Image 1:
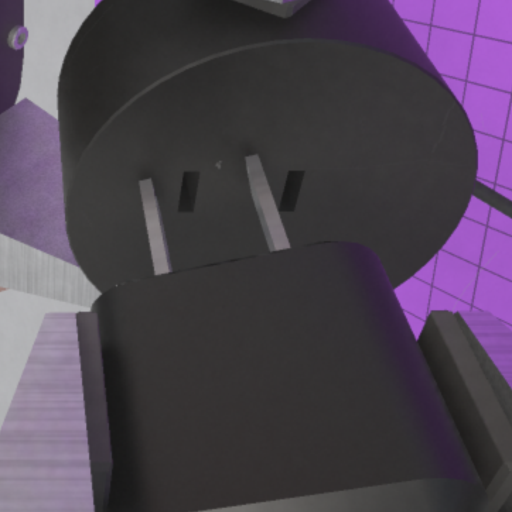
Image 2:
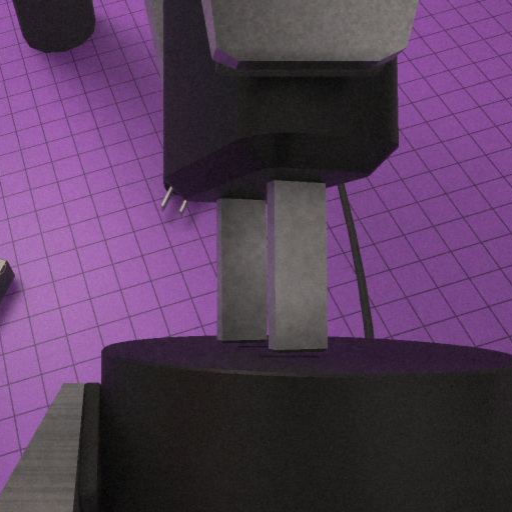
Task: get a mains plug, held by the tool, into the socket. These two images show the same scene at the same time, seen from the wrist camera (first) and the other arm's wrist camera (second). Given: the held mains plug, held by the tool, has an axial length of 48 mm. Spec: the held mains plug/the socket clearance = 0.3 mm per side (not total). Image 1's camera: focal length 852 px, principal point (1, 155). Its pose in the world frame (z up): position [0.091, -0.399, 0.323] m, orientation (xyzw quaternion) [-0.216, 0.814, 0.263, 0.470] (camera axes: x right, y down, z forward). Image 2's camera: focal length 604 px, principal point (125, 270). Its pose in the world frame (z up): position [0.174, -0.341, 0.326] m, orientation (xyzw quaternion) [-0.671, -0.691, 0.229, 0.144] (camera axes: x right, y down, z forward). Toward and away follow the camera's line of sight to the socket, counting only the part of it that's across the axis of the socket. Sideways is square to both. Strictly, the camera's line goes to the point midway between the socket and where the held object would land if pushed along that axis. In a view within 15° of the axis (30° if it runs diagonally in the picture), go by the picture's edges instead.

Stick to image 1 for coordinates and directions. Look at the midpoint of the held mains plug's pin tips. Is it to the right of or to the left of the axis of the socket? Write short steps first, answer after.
Tip at (201, 184), socket at (240, 191)
Gap along the axis ≈ 1.0 mm
Pushed straight in, it lands at (199, 179)
Its miss has a component of 35.2 px to the left
Scale that way ≈ 8.32 px/mm
Offset = 35.2 / 8.32 = 4.2 mm
Answer: Left
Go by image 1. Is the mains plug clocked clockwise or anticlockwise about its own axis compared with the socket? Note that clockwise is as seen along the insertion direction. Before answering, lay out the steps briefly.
Across its tip, its midline runs from (143, 197) to (260, 171)
Matched to the socket, that would run from (142, 185) to (259, 184)
So it's rolled about 17° anticlockwise
Answer: Anticlockwise
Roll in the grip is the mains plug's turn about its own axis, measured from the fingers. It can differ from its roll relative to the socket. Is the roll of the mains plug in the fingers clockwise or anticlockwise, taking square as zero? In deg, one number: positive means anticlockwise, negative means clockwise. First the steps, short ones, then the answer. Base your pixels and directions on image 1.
Across its tip, its midline runs from (143, 197) to (260, 171)
Square in the fingers, that would run from (142, 185) to (259, 184)
So it's rolled about 17° anticlockwise
Answer: 17
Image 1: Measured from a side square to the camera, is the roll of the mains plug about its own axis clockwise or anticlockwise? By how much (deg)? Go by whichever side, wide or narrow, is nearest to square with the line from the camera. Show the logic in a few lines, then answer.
Across its tip, its midline runs from (143, 197) to (260, 171)
Square to the camera, that would run from (144, 198) to (260, 170)
So it's rolled about 1° clockwise
Answer: Clockwise, 1°
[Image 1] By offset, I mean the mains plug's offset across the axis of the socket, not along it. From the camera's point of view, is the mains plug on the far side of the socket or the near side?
The near side
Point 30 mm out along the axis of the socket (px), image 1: (303, 397)
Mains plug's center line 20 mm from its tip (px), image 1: (234, 311)
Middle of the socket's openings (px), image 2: (274, 351)
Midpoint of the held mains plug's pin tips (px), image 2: (267, 346)
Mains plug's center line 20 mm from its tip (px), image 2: (266, 177)
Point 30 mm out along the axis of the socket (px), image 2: (272, 115)
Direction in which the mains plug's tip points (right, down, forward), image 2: [0.00, 1.00, -0.04]
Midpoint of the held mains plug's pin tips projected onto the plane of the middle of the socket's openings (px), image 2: (267, 355)
